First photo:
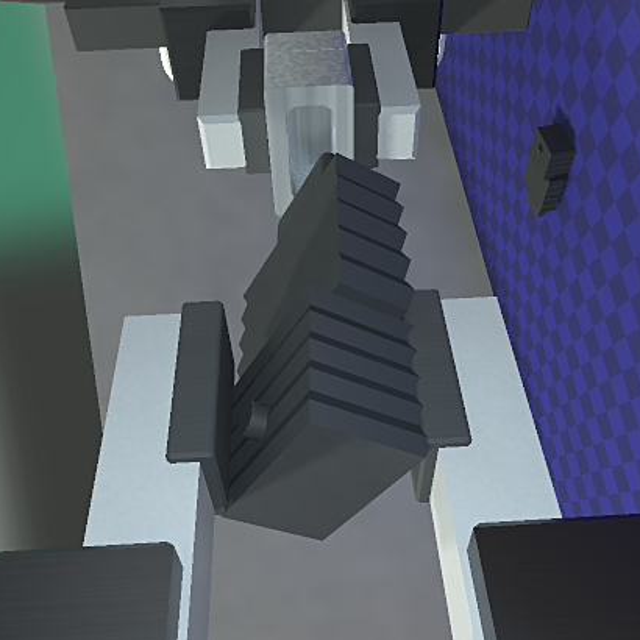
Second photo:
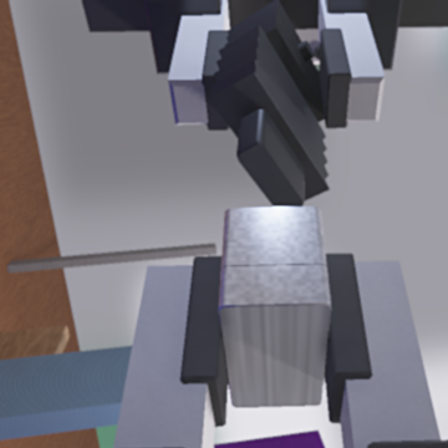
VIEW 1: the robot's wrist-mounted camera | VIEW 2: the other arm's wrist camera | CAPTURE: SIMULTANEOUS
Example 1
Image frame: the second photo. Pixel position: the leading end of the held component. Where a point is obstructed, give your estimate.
[271, 181]
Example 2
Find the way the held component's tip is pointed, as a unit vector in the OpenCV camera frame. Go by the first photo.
[-0.01, -0.78, 0.63]
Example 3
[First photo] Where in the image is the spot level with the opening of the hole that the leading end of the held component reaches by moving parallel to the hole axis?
[310, 133]
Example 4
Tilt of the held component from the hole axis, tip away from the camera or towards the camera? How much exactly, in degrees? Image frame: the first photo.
towards, 1 deg
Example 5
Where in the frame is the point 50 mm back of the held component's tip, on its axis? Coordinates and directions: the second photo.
[276, 76]
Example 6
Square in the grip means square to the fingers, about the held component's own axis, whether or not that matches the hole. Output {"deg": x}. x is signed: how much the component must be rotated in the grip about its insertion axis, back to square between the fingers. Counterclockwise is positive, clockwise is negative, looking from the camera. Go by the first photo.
{"deg": 31}
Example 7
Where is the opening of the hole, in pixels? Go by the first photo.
[311, 155]
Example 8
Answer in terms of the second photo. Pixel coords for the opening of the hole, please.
[274, 266]
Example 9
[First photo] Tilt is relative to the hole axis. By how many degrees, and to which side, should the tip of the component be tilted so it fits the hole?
2° to the left
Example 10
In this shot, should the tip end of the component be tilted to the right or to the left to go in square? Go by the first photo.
It should be tilted to the left.
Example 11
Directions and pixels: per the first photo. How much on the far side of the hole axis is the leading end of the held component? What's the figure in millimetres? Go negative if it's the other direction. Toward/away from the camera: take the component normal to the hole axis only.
-5
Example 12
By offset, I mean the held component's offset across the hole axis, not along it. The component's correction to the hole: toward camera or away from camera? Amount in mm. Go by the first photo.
Away from camera, 5 mm.
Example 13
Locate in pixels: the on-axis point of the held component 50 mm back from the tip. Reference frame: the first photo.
[316, 407]
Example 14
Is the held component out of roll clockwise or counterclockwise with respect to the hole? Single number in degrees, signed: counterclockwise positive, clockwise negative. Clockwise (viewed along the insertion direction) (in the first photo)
-31
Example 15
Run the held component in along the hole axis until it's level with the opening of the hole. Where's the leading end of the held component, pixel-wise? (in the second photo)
[273, 248]
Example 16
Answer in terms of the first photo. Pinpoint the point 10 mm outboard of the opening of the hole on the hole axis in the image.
[313, 183]
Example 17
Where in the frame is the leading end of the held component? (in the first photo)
[315, 195]
